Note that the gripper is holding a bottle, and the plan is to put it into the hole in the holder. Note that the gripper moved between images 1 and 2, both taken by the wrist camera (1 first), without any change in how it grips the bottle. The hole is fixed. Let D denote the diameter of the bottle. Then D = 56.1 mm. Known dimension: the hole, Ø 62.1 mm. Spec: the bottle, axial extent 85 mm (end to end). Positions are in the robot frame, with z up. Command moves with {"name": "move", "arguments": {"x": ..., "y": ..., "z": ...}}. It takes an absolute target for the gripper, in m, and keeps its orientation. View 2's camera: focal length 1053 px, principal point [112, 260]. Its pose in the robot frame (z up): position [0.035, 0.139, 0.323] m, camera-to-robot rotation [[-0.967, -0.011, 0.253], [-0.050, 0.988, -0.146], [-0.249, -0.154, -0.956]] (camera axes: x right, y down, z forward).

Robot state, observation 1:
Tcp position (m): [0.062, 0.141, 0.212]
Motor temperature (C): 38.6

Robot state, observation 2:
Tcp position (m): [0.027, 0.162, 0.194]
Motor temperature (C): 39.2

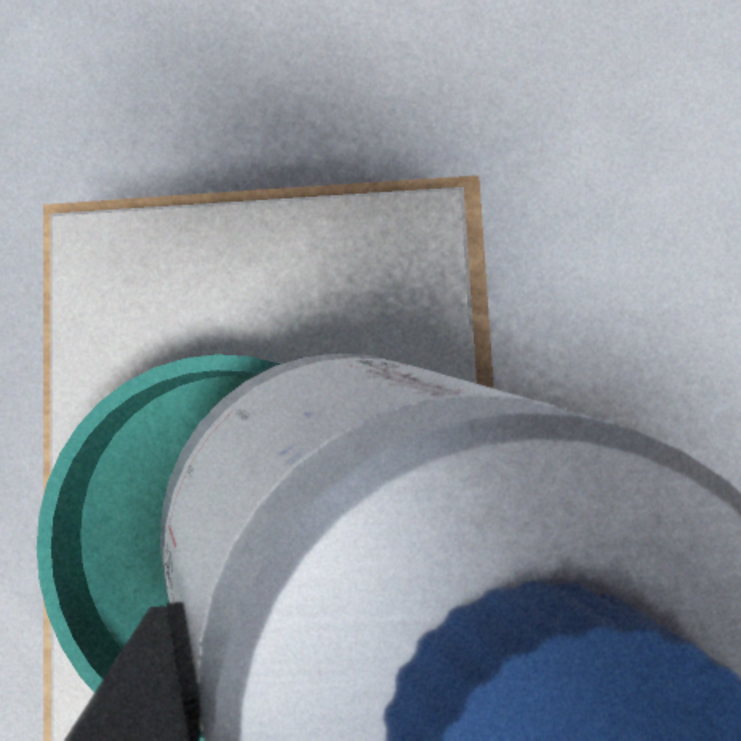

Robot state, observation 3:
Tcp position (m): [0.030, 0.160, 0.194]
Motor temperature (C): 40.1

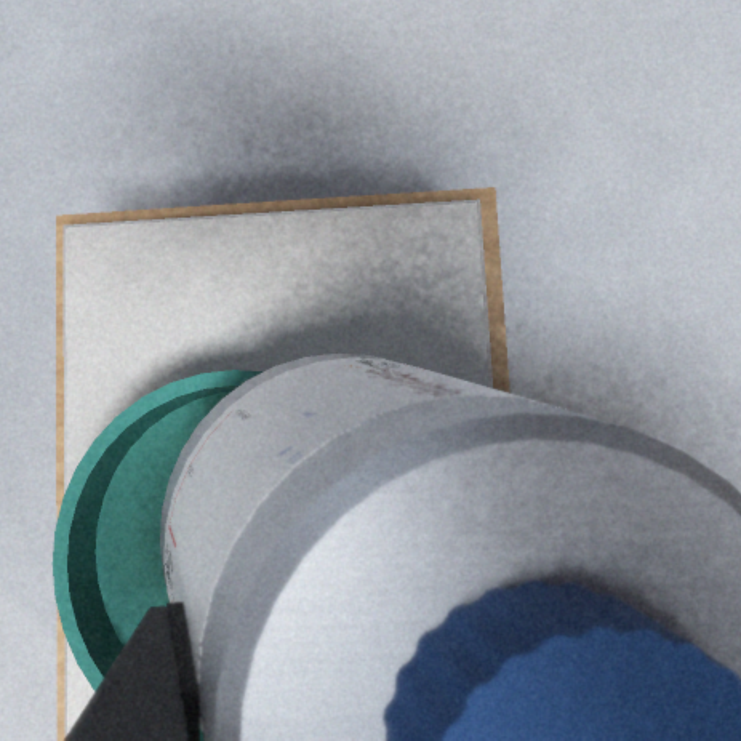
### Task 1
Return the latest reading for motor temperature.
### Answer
40.1 C

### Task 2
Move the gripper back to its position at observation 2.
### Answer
{"name": "move", "arguments": {"x": 0.027, "y": 0.162, "z": 0.194}}
